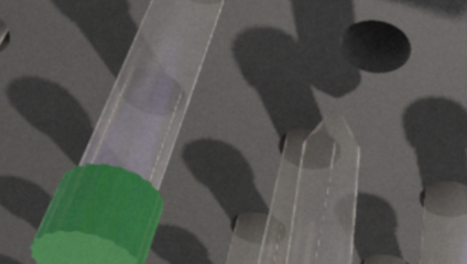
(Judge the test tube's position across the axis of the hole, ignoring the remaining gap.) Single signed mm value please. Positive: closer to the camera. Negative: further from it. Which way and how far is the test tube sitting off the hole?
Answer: -12.1
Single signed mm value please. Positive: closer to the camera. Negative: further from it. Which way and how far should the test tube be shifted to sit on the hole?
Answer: 12.1
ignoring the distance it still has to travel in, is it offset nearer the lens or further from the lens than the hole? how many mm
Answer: further from the lens, 12.1 mm
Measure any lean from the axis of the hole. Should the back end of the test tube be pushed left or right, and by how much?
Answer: Left, 3°
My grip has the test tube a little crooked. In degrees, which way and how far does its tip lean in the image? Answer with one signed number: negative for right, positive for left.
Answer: 3°
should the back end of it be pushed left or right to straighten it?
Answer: left
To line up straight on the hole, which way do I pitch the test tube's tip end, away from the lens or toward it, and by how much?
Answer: Toward the lens, 4°
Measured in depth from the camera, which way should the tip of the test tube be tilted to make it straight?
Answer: Toward the camera
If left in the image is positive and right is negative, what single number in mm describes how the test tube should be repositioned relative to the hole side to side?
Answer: -4.2 mm
